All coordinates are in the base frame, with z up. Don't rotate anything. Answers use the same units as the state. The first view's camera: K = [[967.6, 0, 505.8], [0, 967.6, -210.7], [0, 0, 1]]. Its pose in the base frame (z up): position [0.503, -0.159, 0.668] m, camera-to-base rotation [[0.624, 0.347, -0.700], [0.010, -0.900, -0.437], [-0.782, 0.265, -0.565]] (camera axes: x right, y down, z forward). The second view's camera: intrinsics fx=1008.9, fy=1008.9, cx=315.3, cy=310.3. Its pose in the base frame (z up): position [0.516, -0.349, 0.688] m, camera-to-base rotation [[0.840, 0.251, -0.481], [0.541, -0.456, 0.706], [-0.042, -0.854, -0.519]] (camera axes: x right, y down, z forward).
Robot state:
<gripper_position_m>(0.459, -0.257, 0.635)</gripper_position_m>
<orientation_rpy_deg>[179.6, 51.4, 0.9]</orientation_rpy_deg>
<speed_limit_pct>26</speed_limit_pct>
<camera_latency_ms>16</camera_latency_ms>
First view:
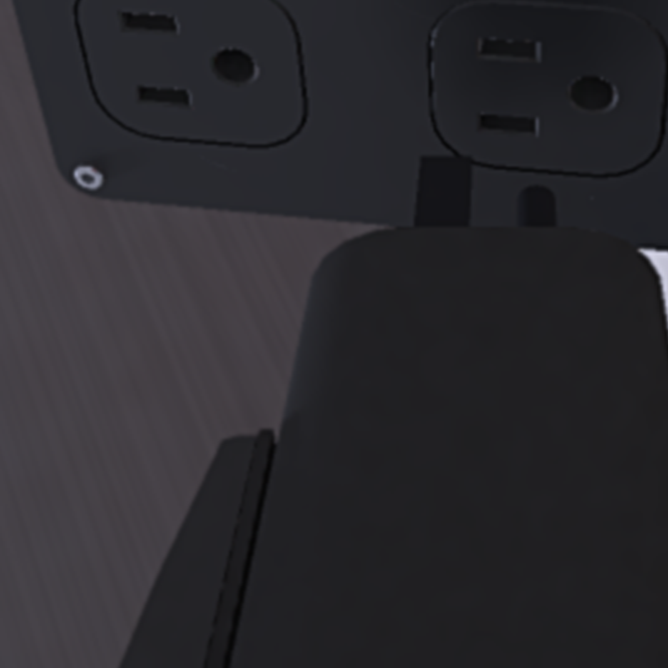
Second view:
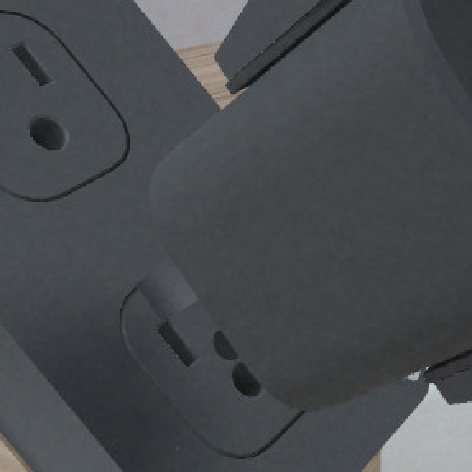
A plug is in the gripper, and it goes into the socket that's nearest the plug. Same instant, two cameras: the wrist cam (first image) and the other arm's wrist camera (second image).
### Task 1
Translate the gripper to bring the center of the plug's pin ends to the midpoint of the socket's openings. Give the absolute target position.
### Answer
(0.456, -0.249, 0.623)
